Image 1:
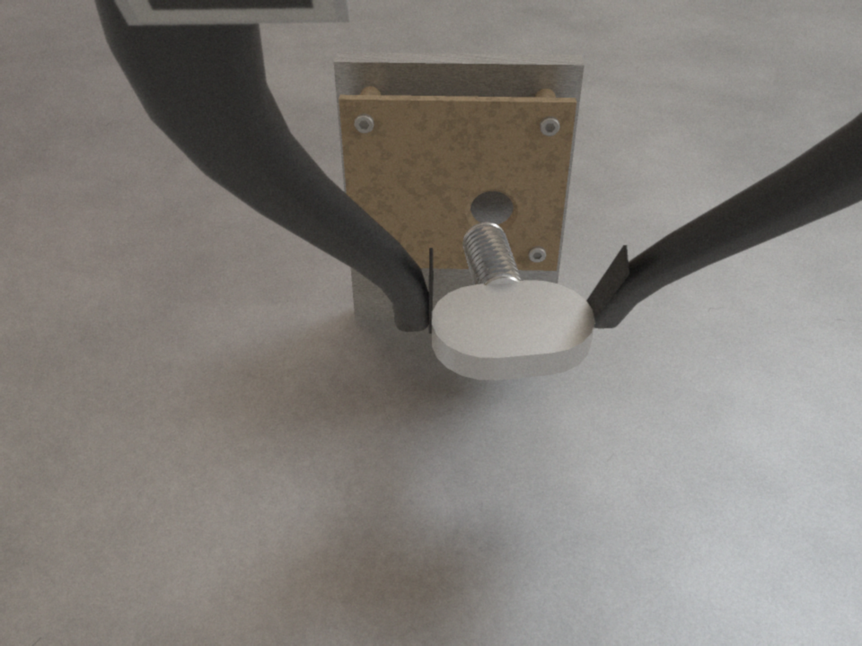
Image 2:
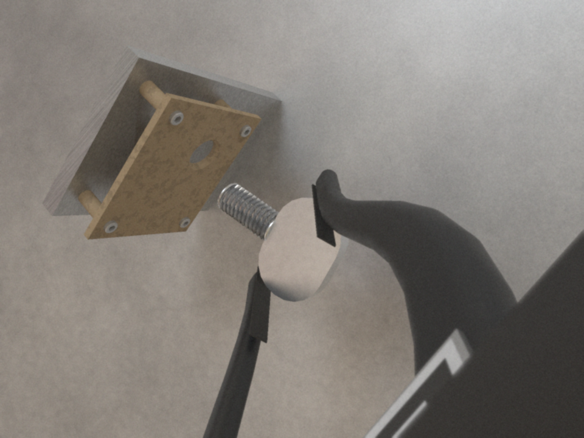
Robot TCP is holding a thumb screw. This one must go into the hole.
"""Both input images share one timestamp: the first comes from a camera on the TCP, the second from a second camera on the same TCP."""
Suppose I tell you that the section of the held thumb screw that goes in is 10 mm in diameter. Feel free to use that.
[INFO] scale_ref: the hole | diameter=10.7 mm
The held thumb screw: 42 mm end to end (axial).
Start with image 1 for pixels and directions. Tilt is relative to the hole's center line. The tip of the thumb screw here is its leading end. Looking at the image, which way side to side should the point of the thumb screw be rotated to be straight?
Right

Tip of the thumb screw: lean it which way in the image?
Right

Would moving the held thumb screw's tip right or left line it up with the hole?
Right

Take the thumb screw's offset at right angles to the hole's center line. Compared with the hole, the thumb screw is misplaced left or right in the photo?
Left

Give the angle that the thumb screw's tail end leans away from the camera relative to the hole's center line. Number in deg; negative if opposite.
1

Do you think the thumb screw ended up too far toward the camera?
Yes

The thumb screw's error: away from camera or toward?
Toward the camera.

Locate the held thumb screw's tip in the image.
[483, 239]

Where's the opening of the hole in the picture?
[491, 212]

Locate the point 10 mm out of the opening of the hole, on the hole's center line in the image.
[492, 234]

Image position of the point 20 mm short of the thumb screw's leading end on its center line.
[501, 294]

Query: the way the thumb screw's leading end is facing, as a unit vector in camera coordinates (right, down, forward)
[-0.13, -0.64, 0.76]

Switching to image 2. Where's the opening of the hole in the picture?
[204, 155]

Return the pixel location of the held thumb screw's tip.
[227, 195]

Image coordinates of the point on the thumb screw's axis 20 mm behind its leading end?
[275, 229]

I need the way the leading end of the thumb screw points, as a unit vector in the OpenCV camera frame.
[-0.76, -0.53, 0.39]

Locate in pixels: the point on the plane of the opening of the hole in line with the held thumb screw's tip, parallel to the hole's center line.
[193, 159]

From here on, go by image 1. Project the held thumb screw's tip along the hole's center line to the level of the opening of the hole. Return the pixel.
[483, 198]

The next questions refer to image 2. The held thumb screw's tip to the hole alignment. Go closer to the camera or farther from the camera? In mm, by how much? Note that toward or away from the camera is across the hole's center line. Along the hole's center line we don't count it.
2.5 mm farther

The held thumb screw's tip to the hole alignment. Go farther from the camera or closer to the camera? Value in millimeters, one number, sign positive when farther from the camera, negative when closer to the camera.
2.5
